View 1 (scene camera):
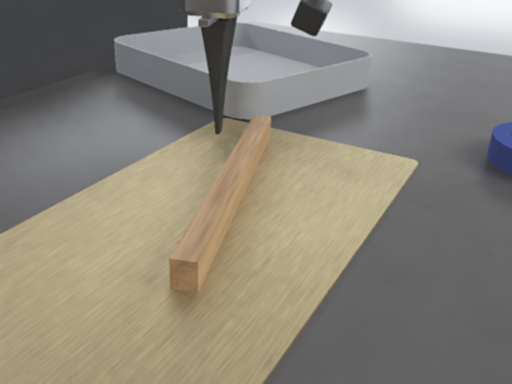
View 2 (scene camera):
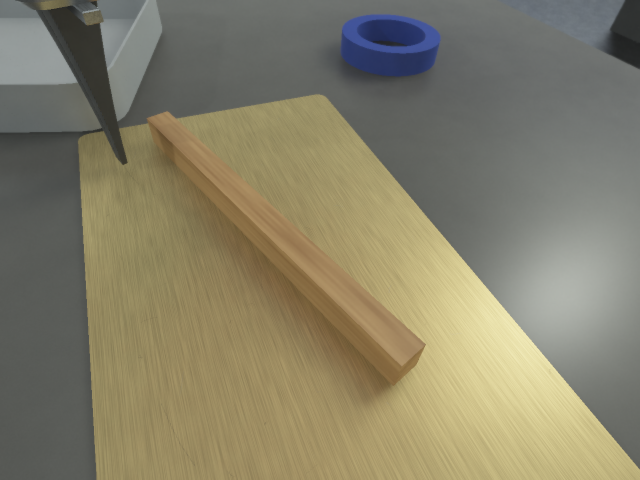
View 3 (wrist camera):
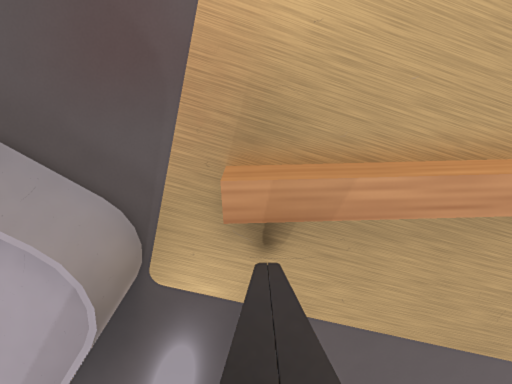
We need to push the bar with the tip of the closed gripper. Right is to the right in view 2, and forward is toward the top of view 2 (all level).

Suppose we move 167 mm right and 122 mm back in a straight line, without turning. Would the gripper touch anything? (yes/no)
yes
